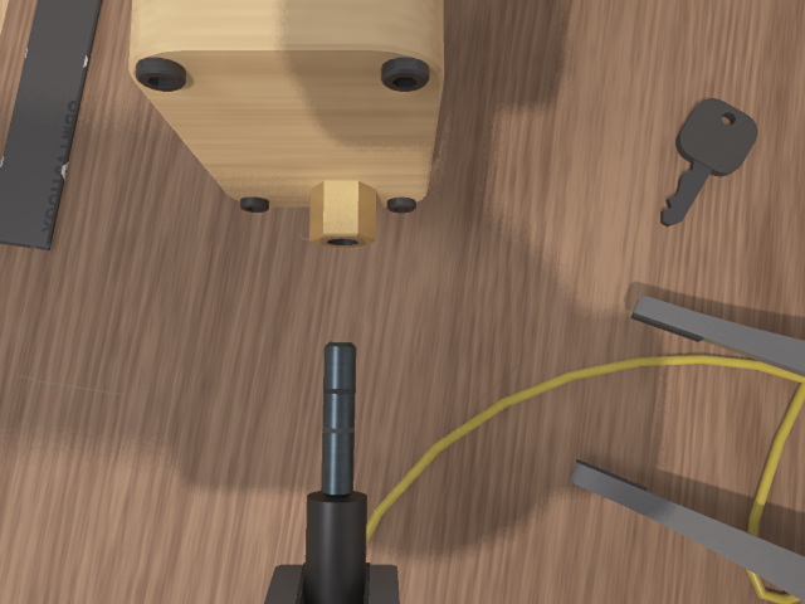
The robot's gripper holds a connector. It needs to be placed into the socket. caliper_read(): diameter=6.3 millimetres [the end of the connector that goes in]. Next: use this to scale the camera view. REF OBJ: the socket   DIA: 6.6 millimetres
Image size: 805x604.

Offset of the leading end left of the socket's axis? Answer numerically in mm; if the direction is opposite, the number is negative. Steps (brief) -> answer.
Leading end at (340, 342), socket at (342, 242)
Gap along the axis ≈ 21.4 mm
Pushed straight in, it lands at (342, 235)
Its miss has a component of 0.8 px left
Scale that way ≈ 4.89 px/mm
Offset = 0.8 / 4.89 = 0.2 mm
Final answer: 0.2
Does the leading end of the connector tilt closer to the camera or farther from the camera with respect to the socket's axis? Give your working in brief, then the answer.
If it were straight, the connector would be seen about 85° from end-on
It's seen about 90° from end-on
Its rear end leans 90 - 85 = 5° farther from the camera, so its leading end points closer to the camera
Final answer: closer
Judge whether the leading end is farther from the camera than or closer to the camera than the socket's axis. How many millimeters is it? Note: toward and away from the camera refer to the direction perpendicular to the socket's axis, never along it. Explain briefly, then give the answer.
Leading end at (340, 342), socket at (342, 242)
Gap along the axis ≈ 21.4 mm
Pushed straight in, it lands at (342, 235)
Its miss has a component of 6.4 px closer to the camera
Scale that way ≈ 1.11 px/mm
Offset = 6.4 / 1.11 = 5.8 mm
Final answer: 5.8 mm closer
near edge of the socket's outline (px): (342, 238)
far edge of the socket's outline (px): (342, 245)
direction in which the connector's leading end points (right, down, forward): [0.02, -1.00, 0.05]
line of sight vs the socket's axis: 77°
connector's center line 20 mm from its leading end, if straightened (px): (338, 445)
